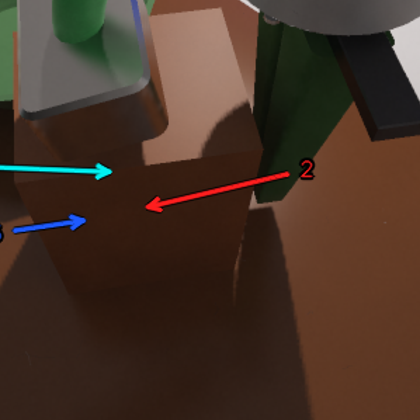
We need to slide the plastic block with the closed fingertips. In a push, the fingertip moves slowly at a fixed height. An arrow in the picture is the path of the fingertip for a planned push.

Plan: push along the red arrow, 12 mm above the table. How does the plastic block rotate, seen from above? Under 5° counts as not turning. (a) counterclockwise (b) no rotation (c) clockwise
b
